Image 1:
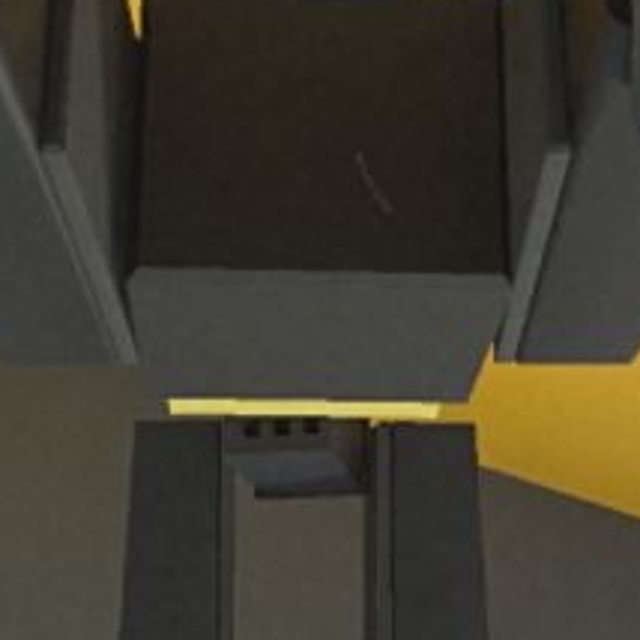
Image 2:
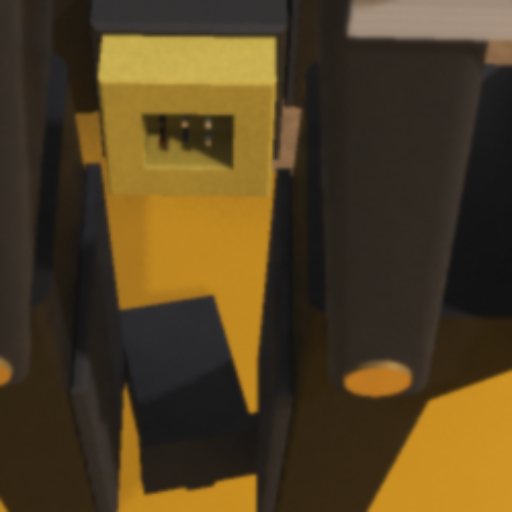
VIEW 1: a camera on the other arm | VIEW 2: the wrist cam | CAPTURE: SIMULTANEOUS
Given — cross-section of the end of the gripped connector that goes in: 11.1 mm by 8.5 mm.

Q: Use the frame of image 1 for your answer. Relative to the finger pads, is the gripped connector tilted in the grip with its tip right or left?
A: Left
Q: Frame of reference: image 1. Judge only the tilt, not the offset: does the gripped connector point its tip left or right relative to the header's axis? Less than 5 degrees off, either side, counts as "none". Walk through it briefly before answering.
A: Tip at (276, 413)
10 mm back along its center line: (297, 437)
If it were straight, that would be at (274, 439)
The difference has a component of 22.7 px right
At about 9.56 px/mm, that's 22.7 / 9.56 = 2.4 mm
Its tail end leans asin(2.4 / 10) = 14° that way, so its tip points left
Answer: Left
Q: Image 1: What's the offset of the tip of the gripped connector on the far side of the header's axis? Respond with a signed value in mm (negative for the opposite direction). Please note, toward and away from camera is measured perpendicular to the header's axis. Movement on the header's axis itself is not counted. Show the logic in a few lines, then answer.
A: Image 1: tip at (276, 413), header at (304, 305)
Image 2: tip at (165, 325), header at (188, 142)
Let g be the gap along the axis, d the offset away from image 1's camera, and s the offset to the right in image 1
s ≈ -1.7 mm
In image 1 it looks 10.8 mm out along the axis: 0.34 g - 0.94 d - 0.02 s = 10.8
In image 2 it looks 20.2 mm out along the axis: 0.66 g + 0.75 d - 0.09 s = 20.2
Solving: g = 30.8 mm, d = -0.3 mm
Answer: -0.3
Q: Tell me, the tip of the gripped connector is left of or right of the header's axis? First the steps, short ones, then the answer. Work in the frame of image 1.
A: Tip at (276, 413), header at (304, 305)
Gap along the axis ≈ 30.9 mm
Pushed straight in, it lands at (283, 309)
Its miss has a component of 20.7 px left
Scale that way ≈ 11.98 px/mm
Offset = 20.7 / 11.98 = 1.7 mm
Answer: Left
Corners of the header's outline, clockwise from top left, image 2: (140, 113), (234, 114), (233, 170), (144, 168)
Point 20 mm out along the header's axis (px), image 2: (183, 257)
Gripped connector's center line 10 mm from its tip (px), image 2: (183, 395)
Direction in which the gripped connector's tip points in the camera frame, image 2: [-0.23, -0.81, 0.54]
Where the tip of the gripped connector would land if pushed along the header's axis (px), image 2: (174, 140)
